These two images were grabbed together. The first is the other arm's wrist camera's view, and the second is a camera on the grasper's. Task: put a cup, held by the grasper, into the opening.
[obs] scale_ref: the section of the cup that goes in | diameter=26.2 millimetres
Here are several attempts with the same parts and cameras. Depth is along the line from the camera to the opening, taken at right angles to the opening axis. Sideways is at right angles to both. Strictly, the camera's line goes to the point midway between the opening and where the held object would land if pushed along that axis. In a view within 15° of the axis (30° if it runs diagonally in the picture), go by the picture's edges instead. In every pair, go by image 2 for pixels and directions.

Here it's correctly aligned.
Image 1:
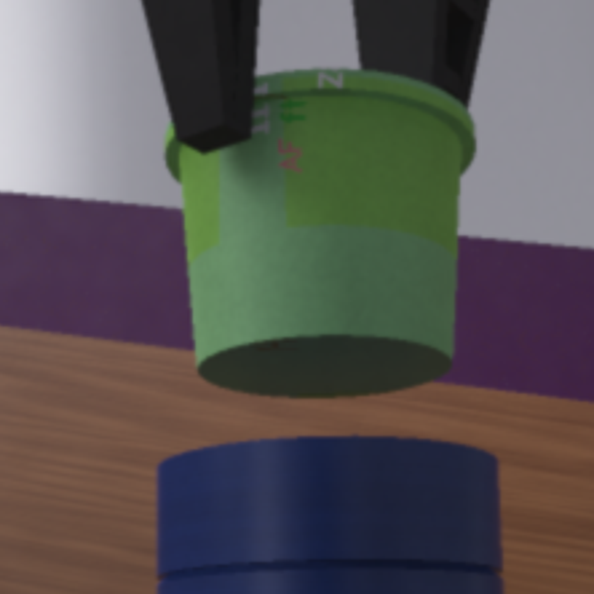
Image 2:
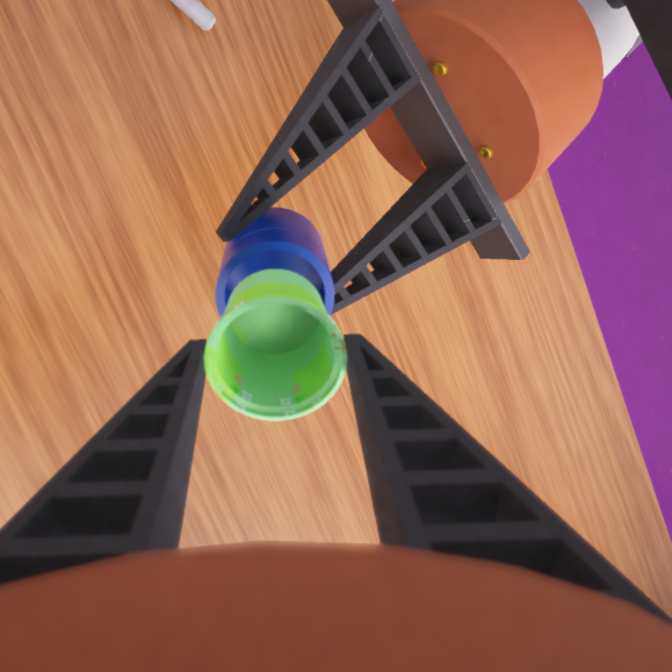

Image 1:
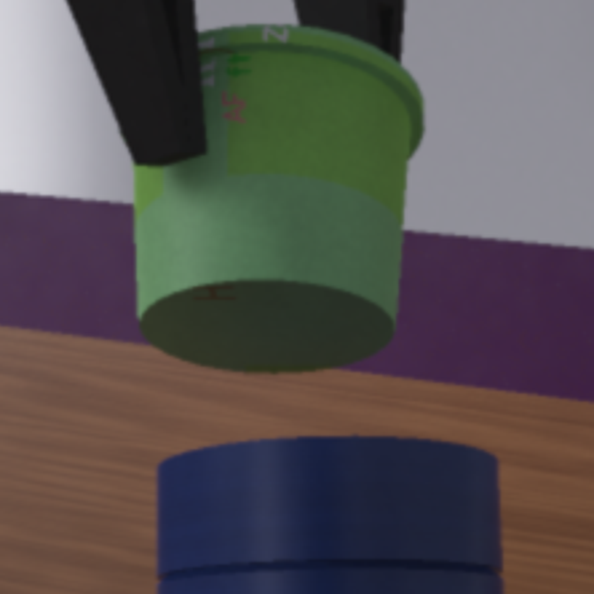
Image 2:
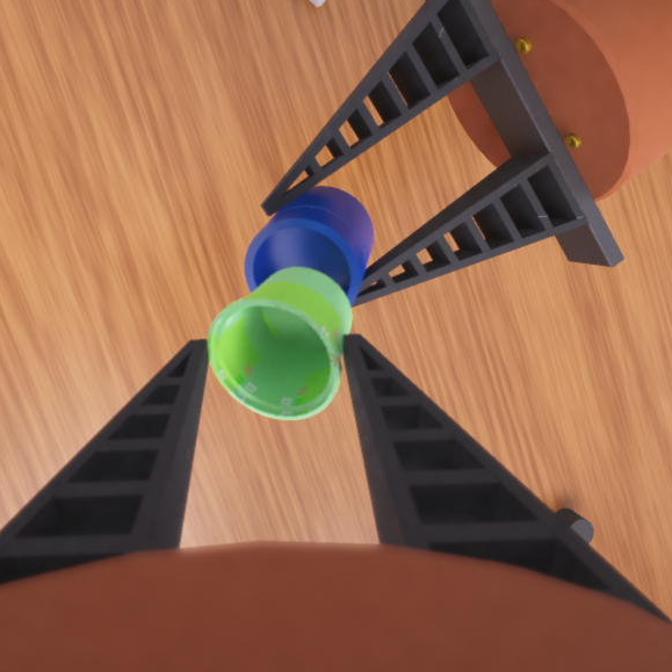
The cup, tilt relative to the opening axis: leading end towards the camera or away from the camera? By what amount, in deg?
Towards, 4°
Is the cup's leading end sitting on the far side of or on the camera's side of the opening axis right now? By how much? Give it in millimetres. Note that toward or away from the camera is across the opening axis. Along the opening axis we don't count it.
Far side, 1.8 mm
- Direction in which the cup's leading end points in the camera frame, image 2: [0.36, -0.42, 0.83]

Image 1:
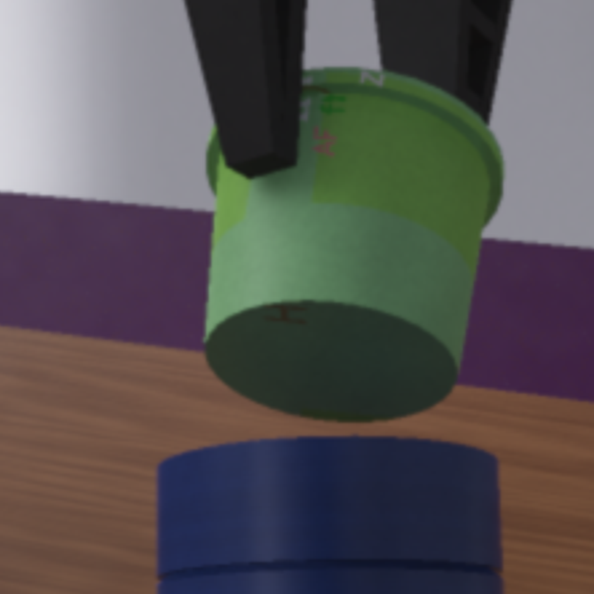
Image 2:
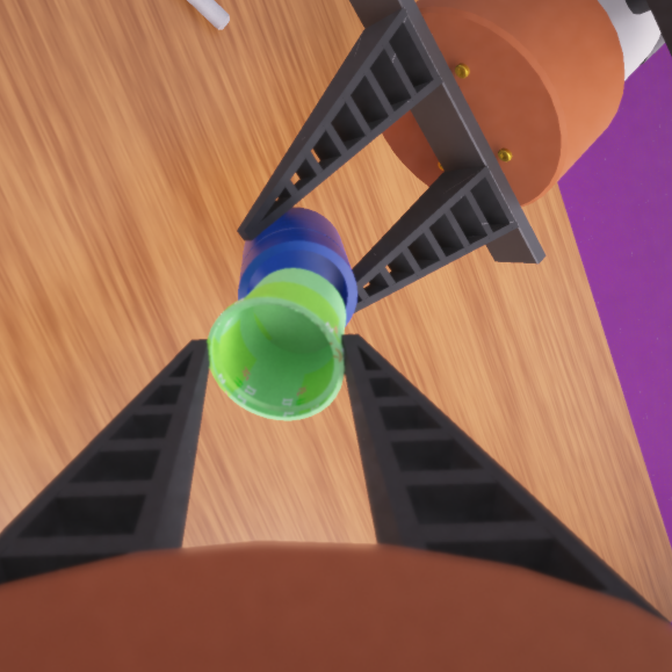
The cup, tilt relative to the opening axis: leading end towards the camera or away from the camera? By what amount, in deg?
0°
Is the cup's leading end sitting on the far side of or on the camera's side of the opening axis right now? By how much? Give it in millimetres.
Camera's side, 0.4 mm
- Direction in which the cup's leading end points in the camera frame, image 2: [0.26, -0.40, 0.88]

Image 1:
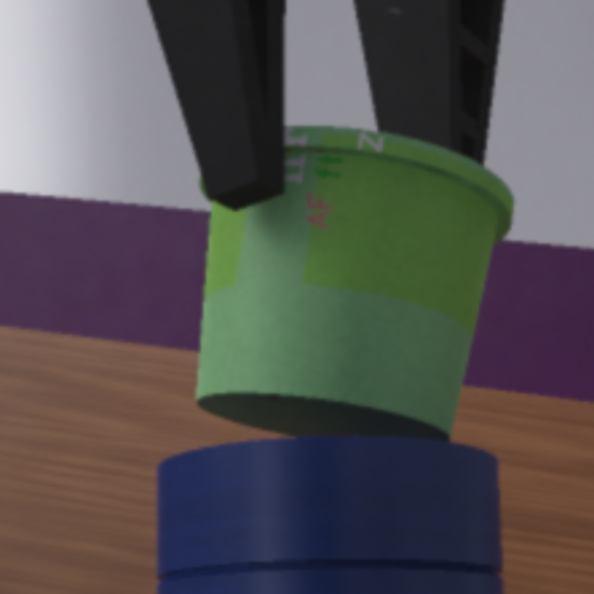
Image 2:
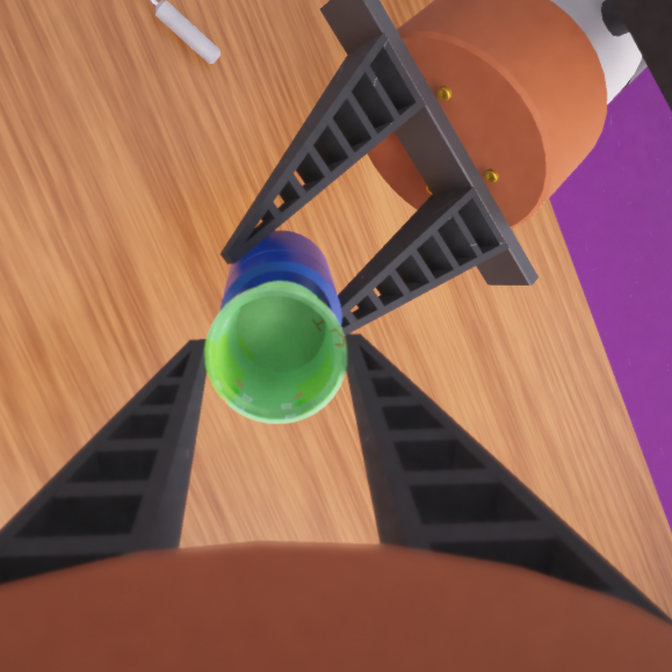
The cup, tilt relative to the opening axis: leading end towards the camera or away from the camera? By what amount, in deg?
Away, 9°
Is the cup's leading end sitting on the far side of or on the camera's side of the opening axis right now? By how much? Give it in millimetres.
Far side, 0.4 mm
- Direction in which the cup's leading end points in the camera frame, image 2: [0.06, -0.17, 0.98]
